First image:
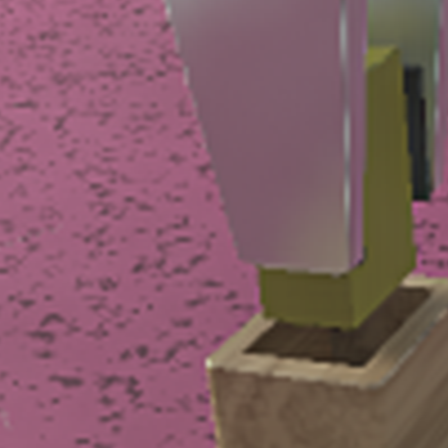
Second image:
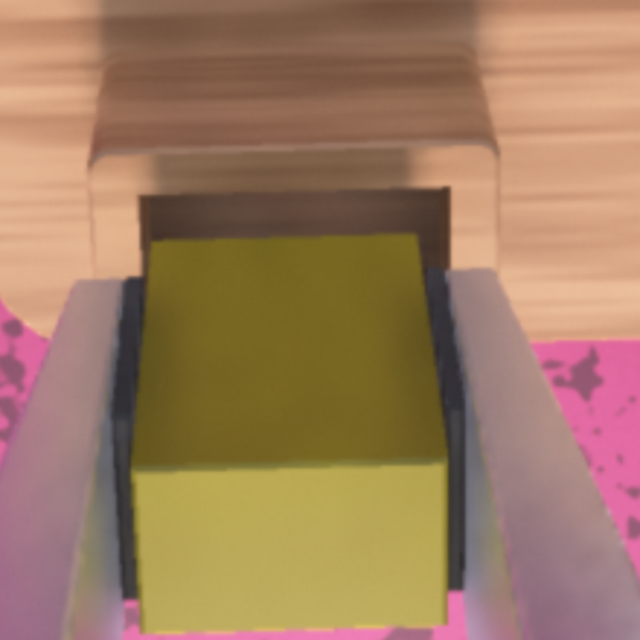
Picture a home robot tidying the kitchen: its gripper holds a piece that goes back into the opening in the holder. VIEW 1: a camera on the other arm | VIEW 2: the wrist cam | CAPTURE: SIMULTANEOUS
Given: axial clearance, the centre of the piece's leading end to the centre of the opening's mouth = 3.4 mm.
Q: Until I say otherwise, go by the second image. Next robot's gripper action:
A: It's lined up and straight, so push it straight in.
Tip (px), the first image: [342, 294]
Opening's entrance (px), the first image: [341, 319]
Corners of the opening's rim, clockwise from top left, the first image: [241, 352], [323, 277], [436, 288], [363, 368]
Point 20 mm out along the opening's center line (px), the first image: [328, 182]
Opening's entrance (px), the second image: [297, 288]
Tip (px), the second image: [286, 309]
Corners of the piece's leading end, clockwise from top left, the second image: [151, 239], [416, 231], [416, 378], [159, 386]
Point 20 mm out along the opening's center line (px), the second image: [301, 423]
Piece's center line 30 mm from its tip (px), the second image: [291, 532]
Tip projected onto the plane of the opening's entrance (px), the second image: [285, 288]
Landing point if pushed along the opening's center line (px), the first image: [344, 316]
